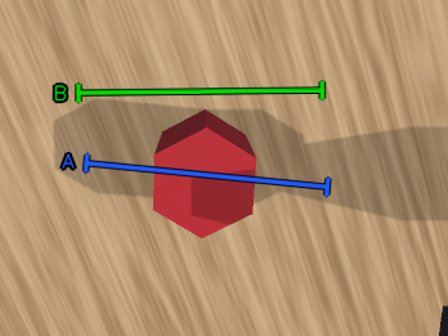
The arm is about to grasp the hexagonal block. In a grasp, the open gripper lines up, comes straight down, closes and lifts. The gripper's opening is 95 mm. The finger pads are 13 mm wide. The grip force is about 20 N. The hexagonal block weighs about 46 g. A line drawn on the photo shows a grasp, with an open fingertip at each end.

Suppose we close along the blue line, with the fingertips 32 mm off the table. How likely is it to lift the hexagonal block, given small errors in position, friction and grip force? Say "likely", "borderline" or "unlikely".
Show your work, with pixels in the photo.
Open fingertips: [86, 163] and [327, 186]
Way in: clear.
The fingers overlap it by 9 mm from their tips.
Width at the pads: 37 mm
Once gripped, the pads press on it head-on.
Weight: about 46 g
Center of mass: [203, 168], 1 mm horizontally from the middle of where it's gripped
The pads can hold that.
Answer: likely
